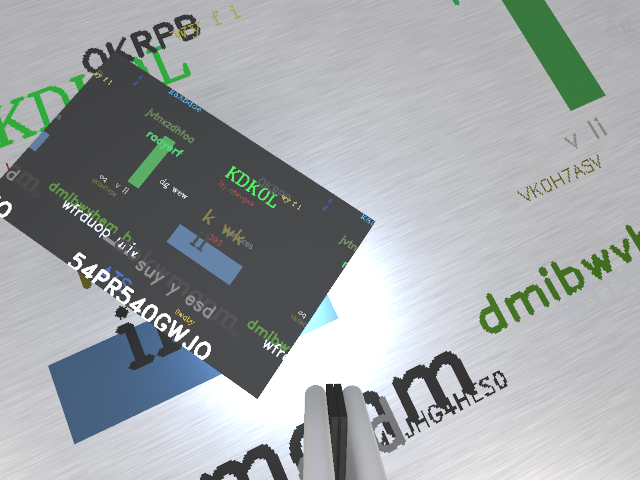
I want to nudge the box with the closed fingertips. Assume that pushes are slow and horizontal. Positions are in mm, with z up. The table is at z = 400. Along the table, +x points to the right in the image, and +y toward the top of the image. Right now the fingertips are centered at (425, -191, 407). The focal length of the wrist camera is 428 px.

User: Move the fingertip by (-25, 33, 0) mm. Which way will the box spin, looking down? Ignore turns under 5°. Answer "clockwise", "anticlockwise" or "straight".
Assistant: straight
